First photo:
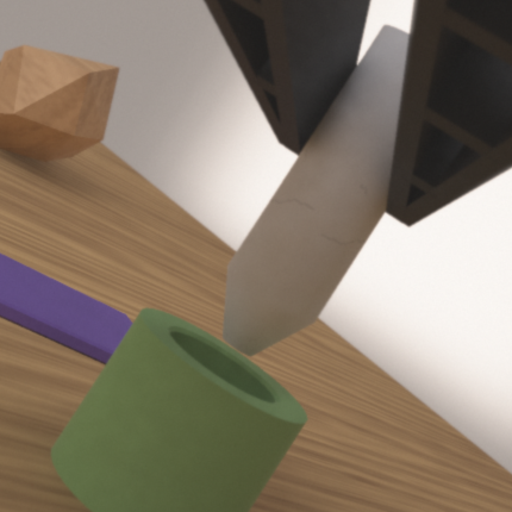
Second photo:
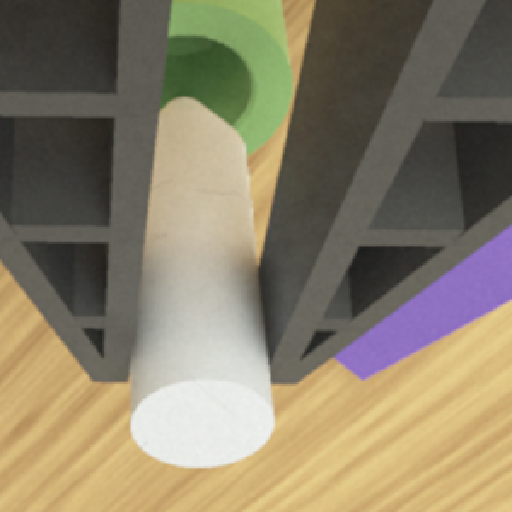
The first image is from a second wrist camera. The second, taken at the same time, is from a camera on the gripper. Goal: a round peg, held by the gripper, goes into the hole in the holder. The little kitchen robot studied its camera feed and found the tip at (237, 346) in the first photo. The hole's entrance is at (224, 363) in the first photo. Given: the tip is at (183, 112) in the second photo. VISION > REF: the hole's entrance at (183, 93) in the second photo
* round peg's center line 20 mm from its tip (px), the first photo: (304, 242)
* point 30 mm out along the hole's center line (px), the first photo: (325, 206)
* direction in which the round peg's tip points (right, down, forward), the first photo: [-0.54, 0.84, -0.04]
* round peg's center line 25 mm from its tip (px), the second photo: (190, 234)
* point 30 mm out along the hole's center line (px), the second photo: (192, 237)
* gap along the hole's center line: 3 mm
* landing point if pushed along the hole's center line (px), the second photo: (182, 98)
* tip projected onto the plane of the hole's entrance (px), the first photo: (225, 363)
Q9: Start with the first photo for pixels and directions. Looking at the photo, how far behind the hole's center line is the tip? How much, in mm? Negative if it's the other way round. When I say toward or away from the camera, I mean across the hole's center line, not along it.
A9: 1
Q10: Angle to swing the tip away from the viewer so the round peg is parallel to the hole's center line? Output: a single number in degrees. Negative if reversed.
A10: 0
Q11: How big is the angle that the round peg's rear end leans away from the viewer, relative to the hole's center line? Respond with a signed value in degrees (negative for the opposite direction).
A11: 0
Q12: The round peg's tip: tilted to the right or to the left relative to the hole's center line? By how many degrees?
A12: 0°
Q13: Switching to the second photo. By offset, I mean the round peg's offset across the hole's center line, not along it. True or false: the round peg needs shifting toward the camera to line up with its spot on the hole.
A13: True
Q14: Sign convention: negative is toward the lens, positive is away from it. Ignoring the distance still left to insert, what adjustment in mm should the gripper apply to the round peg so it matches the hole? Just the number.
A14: -1
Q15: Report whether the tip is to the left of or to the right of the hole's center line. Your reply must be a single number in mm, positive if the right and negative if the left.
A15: 0
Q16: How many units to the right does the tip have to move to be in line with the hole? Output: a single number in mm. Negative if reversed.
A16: 0
